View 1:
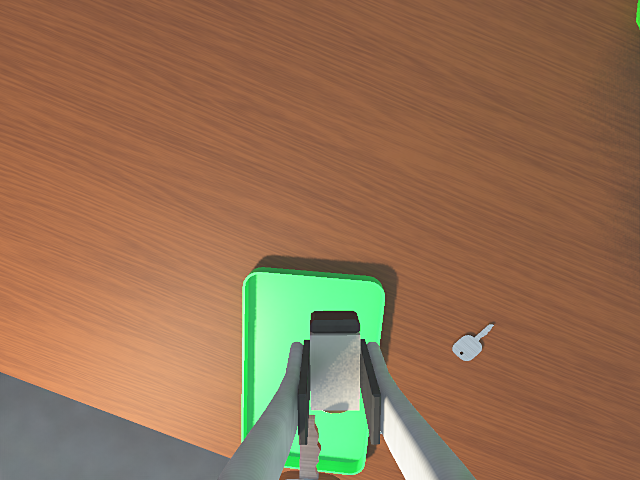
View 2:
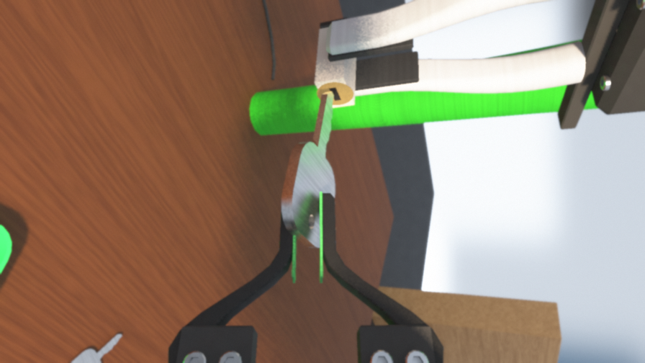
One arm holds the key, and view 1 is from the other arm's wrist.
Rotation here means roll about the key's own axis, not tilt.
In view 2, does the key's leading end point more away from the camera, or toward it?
away
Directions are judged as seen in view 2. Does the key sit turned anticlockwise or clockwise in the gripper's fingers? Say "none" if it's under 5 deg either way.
anticlockwise
